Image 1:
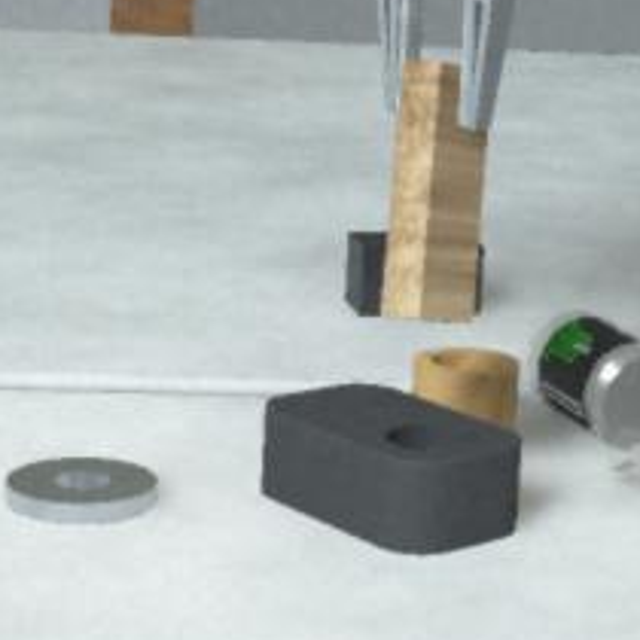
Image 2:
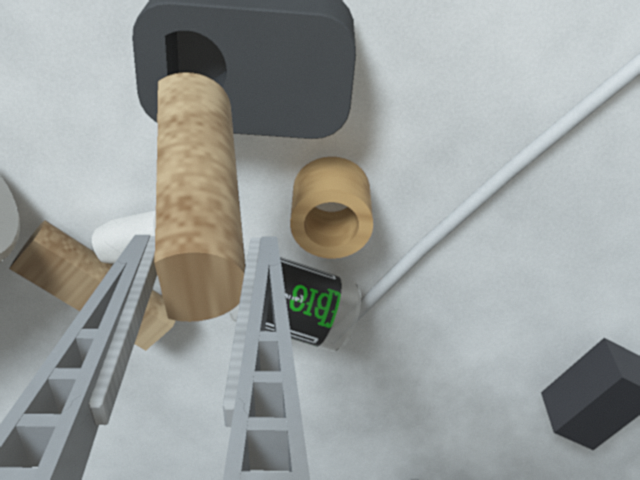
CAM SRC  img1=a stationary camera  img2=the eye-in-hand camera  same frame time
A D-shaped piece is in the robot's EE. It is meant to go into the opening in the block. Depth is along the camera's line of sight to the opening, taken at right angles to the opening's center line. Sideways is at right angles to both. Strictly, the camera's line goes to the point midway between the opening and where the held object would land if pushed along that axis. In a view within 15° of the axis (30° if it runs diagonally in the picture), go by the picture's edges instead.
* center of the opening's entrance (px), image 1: (432, 437)
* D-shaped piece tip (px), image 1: (426, 320)
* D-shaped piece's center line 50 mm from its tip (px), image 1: (446, 92)
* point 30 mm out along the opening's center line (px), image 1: (440, 302)
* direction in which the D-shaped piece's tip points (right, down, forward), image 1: [-0.08, 0.99, -0.15]
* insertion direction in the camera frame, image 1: [-0.06, 0.99, 0.11]
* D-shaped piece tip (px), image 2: (188, 109)
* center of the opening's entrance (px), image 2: (188, 68)
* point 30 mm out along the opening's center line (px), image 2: (166, 116)
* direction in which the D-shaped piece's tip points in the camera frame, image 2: [-0.15, -0.73, 0.66]
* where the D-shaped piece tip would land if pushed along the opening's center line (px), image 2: (204, 69)
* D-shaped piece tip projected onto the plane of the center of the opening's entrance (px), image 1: (420, 433)
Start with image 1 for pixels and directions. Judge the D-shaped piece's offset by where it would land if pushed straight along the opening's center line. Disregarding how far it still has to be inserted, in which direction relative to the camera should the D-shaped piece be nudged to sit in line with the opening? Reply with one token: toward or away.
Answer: toward
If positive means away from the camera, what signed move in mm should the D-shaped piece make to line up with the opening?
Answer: -3.1 mm
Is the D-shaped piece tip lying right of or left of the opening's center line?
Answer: left
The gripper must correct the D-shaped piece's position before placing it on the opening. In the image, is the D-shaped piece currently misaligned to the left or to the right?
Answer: To the left
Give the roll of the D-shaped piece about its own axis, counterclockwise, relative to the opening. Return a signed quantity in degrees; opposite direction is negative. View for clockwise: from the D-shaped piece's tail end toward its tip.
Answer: 4
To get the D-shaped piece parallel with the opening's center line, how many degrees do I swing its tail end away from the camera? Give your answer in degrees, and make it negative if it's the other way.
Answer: -15
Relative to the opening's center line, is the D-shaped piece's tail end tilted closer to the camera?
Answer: no
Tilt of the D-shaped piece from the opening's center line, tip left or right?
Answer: left
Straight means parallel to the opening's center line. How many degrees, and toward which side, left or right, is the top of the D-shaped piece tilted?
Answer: 2 degrees, right
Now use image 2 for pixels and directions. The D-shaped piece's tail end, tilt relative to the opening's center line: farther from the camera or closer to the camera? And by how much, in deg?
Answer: farther, 6 degrees
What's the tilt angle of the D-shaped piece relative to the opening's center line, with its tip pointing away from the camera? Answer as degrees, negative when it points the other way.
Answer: -6
